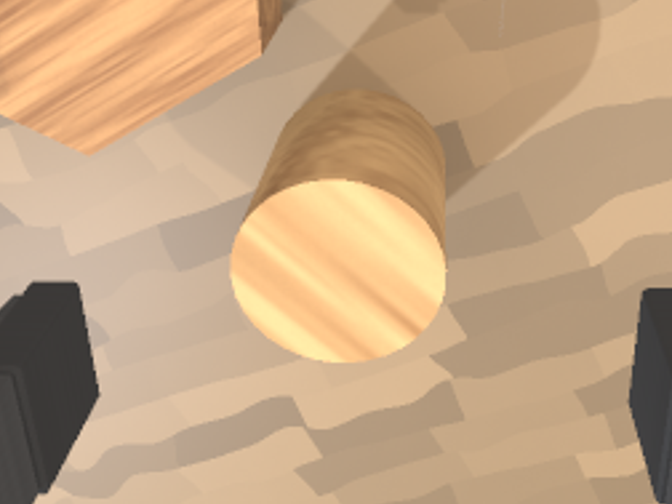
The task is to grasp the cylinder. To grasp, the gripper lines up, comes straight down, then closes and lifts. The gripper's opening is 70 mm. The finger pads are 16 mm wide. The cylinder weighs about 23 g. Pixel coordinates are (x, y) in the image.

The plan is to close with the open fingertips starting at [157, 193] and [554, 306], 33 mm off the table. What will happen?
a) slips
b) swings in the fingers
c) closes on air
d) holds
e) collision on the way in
d
